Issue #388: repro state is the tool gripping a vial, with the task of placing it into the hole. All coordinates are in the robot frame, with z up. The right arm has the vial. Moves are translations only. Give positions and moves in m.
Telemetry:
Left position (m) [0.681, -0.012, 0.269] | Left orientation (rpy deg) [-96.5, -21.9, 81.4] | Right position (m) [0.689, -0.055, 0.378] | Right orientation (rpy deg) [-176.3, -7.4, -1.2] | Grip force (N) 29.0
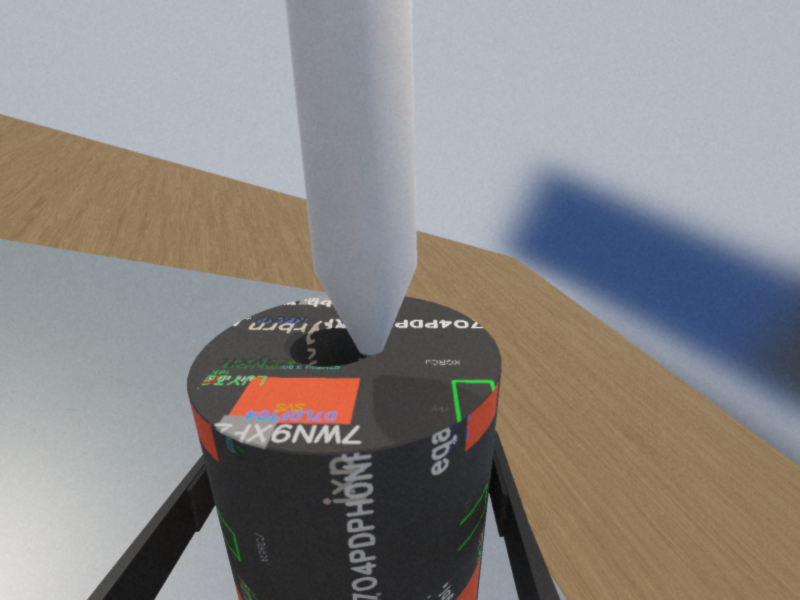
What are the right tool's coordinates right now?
[0.689, -0.055, 0.378]
